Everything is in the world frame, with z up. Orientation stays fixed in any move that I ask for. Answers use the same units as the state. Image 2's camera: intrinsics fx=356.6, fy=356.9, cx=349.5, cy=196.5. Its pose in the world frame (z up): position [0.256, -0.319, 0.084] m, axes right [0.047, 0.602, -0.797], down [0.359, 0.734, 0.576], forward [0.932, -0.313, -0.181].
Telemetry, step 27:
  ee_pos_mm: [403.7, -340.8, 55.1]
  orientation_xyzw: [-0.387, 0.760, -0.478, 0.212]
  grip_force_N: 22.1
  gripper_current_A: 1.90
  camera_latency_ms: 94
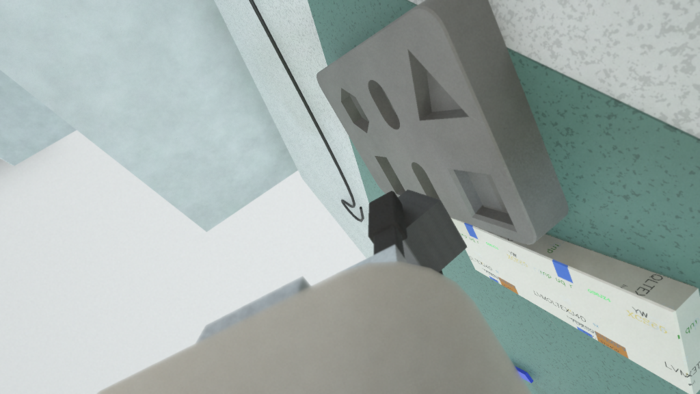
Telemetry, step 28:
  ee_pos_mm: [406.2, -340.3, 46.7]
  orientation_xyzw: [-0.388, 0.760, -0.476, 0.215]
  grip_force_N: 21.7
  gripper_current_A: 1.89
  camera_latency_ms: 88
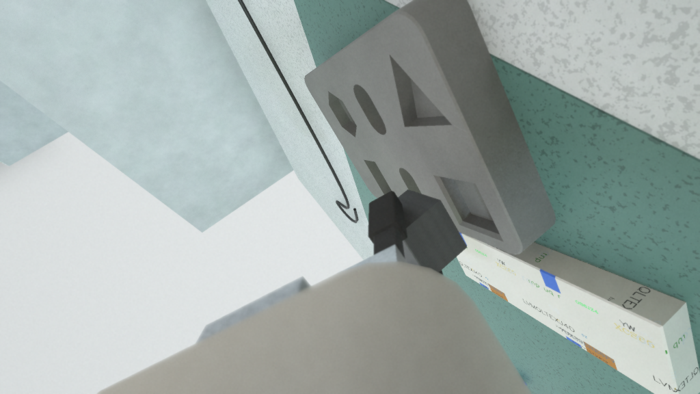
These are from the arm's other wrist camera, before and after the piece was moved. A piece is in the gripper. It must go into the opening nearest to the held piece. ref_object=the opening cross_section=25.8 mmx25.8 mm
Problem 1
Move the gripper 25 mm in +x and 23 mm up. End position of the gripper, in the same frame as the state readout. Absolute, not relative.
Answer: [431.2, -340.3, 69.7]

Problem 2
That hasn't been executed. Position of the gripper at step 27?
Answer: [403.7, -340.8, 55.1]

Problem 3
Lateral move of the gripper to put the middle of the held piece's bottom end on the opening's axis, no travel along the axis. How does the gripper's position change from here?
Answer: [0.7, 4.3, 0.0]
